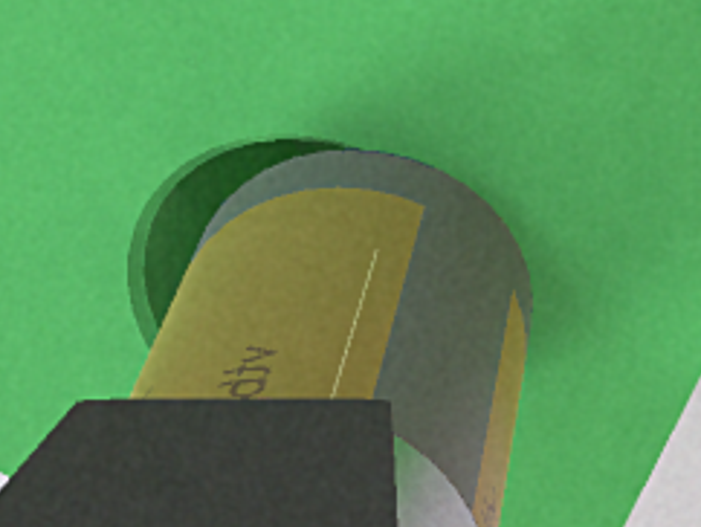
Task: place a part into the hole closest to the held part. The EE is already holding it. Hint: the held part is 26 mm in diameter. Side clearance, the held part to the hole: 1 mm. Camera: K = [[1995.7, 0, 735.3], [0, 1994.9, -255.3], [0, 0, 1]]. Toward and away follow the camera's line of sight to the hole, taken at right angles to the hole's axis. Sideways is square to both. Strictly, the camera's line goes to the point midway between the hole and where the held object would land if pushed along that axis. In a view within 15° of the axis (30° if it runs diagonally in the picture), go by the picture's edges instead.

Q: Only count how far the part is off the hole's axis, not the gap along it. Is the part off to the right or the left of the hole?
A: It's off to the right.

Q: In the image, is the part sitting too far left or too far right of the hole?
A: Right

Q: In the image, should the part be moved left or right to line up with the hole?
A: Left

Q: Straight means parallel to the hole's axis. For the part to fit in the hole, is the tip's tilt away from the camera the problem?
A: Yes

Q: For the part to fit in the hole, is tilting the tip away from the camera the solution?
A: No

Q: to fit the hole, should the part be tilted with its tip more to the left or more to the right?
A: right

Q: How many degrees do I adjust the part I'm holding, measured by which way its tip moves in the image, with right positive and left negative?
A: 6°

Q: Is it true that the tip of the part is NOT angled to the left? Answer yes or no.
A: no

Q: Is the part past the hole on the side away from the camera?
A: No
